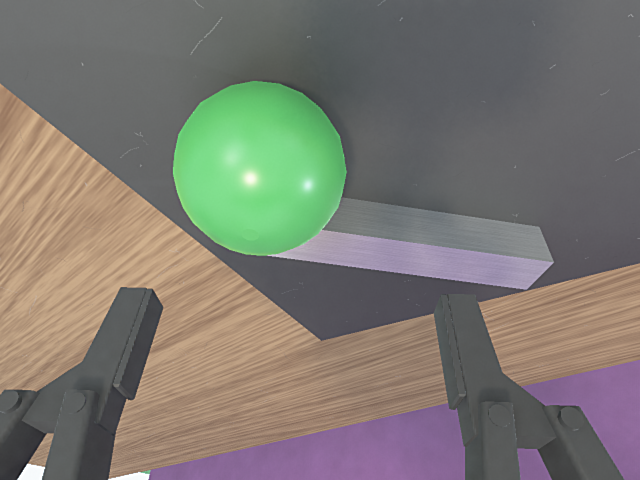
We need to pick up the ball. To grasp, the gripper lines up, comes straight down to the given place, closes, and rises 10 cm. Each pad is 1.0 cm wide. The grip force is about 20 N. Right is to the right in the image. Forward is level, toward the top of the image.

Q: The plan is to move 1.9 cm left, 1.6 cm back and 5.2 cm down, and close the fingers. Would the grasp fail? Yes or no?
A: Yes
